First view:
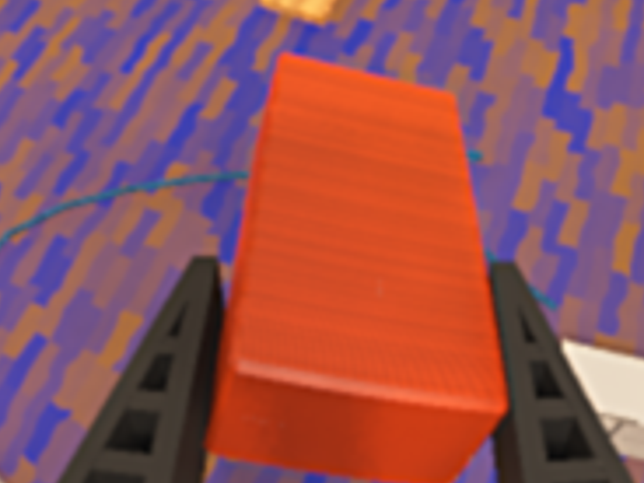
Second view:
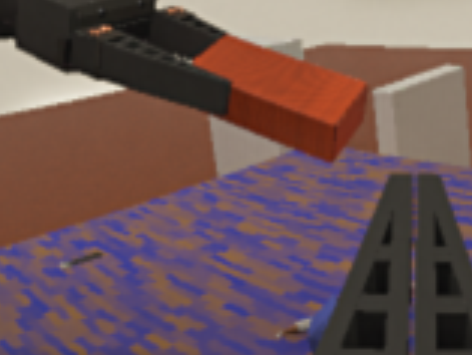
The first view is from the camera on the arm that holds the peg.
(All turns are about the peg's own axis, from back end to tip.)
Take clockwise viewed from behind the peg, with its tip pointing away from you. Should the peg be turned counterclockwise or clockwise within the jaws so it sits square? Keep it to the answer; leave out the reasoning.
Counterclockwise
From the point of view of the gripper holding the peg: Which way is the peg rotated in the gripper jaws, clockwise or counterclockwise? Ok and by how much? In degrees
Clockwise, 15.3°
